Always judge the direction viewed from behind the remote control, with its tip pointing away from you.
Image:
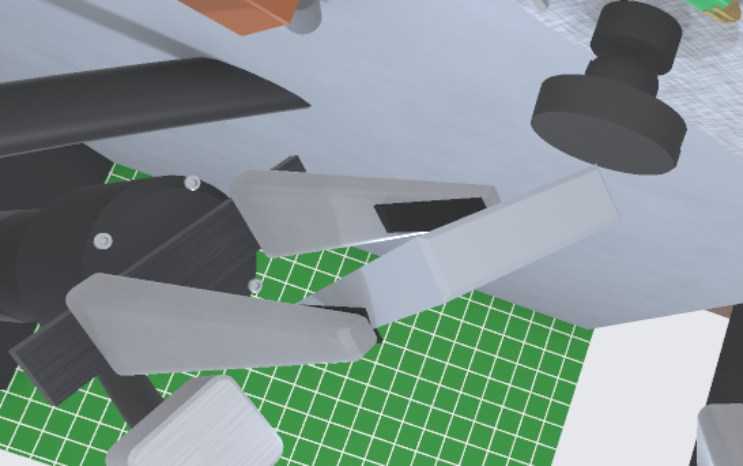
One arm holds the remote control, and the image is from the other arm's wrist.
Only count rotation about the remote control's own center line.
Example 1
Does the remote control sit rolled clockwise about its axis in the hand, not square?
No
